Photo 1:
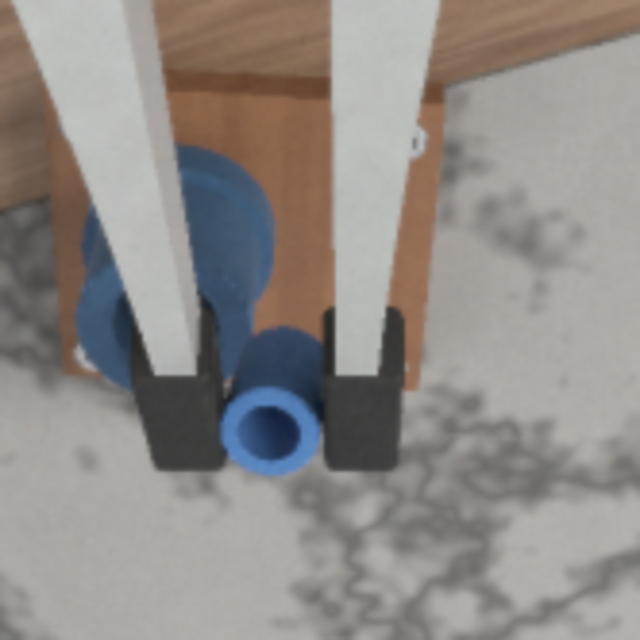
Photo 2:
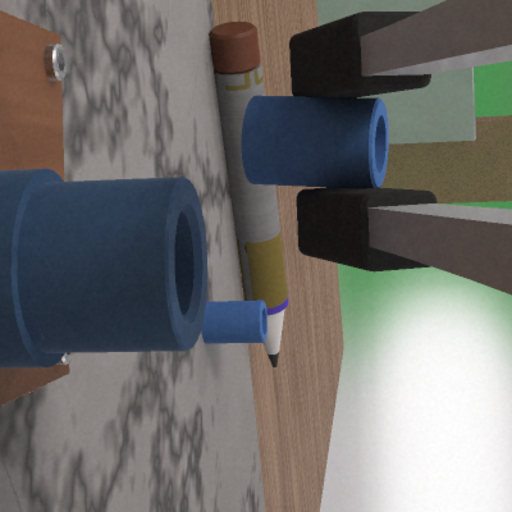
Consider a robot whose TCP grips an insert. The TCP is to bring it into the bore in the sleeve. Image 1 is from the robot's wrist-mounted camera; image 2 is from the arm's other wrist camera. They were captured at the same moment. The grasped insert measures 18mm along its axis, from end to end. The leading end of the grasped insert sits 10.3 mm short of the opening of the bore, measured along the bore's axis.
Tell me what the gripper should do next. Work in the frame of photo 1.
Tilt the insert's back end 5° to the right and 7° away from the viewer, pivoting on its leading end. Move the insert 16.8 mm to the left and 2.9 mm away from the viewer. Then guide it straight in.
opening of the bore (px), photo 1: (164, 329)
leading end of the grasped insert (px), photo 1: (285, 368)
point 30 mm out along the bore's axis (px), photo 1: (140, 462)
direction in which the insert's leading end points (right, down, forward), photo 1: [0.08, -0.48, 0.87]
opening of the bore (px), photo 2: (189, 263)
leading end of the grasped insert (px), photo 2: (255, 139)
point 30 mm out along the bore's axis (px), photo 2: (402, 257)
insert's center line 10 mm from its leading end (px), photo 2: (324, 142)
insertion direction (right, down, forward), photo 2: [-0.99, 0.04, 0.16]
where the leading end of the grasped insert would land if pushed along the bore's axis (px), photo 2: (183, 143)
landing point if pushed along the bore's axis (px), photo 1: (287, 326)
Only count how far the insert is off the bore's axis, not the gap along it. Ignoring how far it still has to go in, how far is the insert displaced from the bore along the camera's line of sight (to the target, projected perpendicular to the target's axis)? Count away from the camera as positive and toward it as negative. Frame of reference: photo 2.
-1.3 mm
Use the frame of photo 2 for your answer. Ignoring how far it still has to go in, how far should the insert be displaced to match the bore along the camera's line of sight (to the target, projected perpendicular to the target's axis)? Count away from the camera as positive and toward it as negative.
+1.3 mm
